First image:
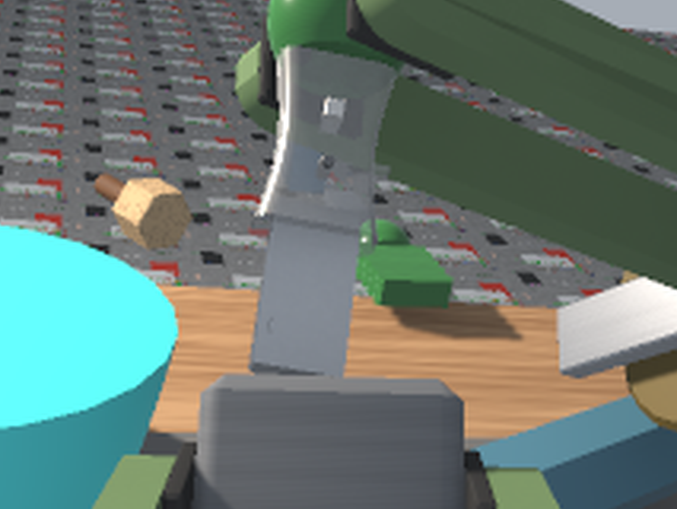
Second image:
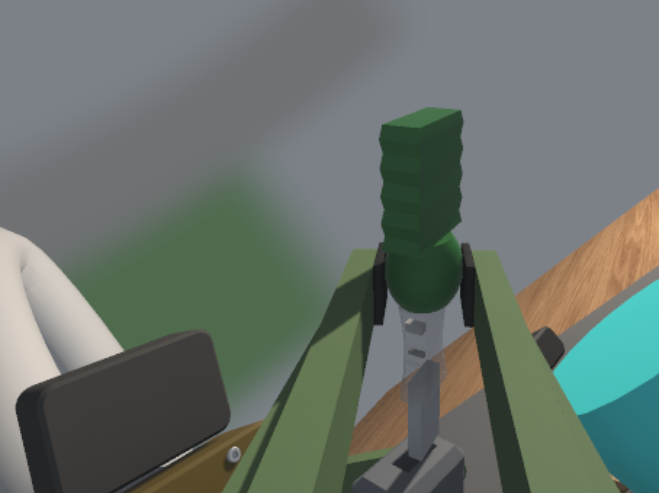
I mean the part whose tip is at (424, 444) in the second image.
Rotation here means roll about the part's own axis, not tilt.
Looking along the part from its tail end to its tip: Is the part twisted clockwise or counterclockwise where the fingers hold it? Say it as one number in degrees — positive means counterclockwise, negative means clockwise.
-26
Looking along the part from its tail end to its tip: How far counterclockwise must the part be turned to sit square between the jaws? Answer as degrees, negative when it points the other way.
26
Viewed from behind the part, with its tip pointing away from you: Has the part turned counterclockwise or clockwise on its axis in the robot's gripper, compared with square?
clockwise
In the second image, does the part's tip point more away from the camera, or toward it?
away
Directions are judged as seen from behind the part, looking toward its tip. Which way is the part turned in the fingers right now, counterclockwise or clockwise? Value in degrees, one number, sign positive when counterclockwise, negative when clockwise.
-26
